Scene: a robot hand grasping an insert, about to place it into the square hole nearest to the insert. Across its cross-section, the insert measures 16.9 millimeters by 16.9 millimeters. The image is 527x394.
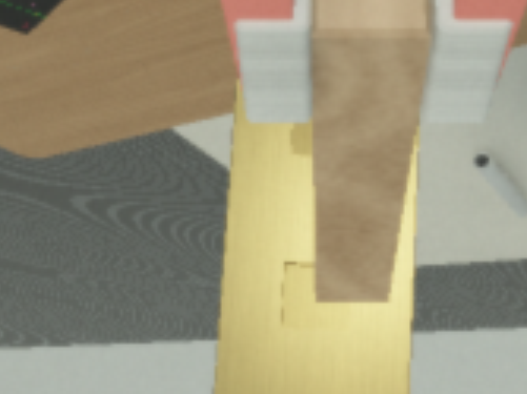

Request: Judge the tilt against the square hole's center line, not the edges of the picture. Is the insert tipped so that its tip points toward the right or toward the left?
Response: Its tip points toward the left.
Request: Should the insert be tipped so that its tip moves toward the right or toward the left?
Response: Its tip should move toward the right.
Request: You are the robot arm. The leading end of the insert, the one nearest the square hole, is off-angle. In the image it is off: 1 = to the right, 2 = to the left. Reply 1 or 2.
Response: 2
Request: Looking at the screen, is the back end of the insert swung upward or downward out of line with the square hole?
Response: upward
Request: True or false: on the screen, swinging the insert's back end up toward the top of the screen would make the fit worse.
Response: True
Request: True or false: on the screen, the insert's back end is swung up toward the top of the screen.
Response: True
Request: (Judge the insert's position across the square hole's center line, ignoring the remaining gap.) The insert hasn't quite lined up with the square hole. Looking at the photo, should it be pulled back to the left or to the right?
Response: It should be pulled back to the left.
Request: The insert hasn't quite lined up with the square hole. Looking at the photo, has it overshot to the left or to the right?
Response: It has overshot to the right.
